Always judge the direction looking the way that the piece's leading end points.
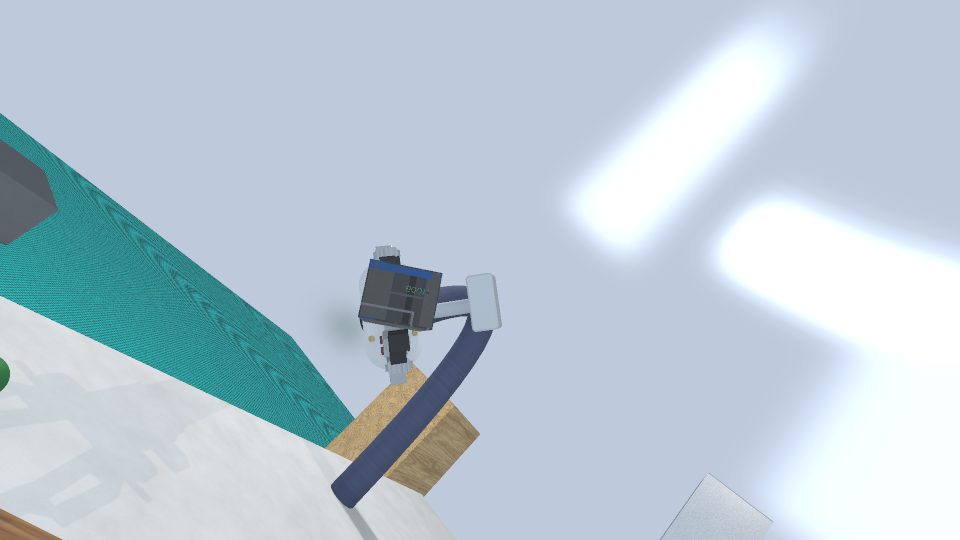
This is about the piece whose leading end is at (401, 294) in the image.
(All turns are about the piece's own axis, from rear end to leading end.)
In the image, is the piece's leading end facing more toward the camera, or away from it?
toward
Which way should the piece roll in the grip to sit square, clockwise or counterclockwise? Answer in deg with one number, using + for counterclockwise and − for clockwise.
-17.5
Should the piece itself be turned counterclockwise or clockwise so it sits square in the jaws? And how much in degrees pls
17.5 degrees clockwise
